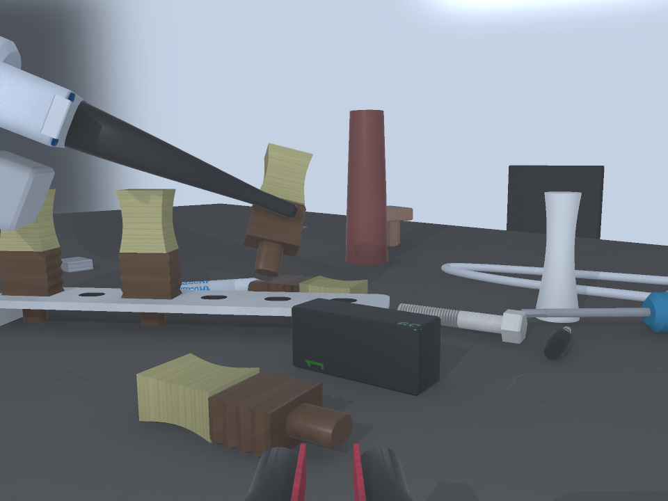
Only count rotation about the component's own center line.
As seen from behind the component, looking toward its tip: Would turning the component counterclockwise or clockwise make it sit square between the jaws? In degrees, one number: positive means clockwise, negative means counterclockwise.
-7
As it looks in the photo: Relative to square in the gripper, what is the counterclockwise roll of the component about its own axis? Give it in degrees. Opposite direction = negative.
+7
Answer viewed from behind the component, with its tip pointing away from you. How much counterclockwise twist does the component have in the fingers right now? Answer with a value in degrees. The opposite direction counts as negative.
-7
